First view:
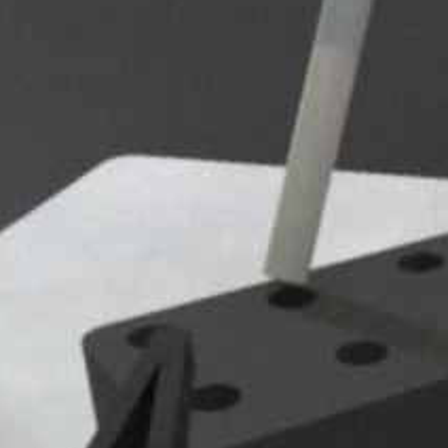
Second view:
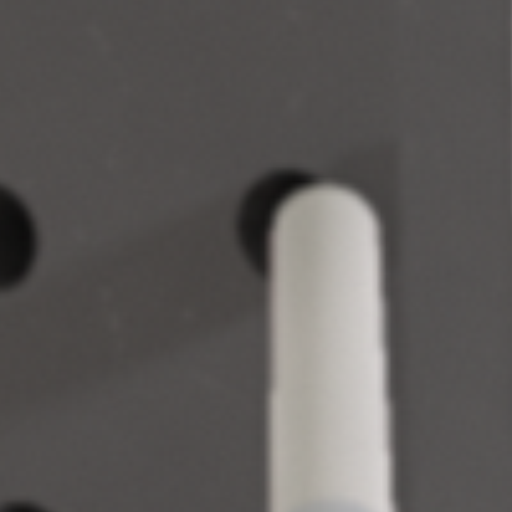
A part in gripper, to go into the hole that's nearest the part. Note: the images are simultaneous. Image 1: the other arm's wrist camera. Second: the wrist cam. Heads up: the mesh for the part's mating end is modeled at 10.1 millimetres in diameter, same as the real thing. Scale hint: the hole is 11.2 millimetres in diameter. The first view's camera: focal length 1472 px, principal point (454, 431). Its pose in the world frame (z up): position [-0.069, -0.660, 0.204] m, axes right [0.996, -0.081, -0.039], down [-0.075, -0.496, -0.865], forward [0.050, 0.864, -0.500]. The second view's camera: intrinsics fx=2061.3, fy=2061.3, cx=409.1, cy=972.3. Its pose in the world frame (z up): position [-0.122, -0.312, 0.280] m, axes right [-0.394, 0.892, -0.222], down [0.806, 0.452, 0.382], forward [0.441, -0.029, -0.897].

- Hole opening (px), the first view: (292, 297)
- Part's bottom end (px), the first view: (283, 280)
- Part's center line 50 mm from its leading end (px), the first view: (335, 57)
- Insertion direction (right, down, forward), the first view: [0.04, 0.86, 0.50]
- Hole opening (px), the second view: (289, 227)
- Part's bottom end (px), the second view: (325, 230)
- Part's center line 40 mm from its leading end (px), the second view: (330, 468)
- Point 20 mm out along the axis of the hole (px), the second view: (229, 240)
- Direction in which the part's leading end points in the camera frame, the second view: [-0.04, -0.75, 0.66]
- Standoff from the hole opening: 2.4 mm
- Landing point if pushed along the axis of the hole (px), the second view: (332, 228)
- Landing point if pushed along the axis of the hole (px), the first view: (284, 290)

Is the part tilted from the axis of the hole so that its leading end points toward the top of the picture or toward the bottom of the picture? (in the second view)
Up

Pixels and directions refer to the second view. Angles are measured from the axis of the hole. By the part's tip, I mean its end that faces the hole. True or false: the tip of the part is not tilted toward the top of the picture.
False

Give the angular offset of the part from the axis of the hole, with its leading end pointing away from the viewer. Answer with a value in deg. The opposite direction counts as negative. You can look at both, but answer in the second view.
9

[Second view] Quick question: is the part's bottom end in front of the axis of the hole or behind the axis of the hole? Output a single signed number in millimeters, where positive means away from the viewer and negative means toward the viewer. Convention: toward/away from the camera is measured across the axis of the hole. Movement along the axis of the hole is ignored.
-4.3

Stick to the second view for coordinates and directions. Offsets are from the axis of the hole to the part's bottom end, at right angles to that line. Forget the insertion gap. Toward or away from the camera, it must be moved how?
Away from the camera

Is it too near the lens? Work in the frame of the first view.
No
